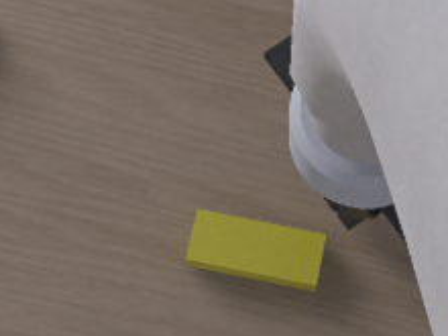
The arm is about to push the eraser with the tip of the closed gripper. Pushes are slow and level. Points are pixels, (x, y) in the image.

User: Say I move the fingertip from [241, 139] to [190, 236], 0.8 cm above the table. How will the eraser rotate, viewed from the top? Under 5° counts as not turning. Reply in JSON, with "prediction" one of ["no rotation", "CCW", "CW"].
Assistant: {"prediction": "CCW"}
